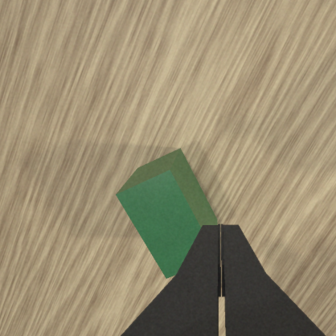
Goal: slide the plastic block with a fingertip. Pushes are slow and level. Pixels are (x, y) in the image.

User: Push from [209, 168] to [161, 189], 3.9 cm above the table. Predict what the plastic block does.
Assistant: It slides, and turns counterclockwise by about 35° (seen from above).
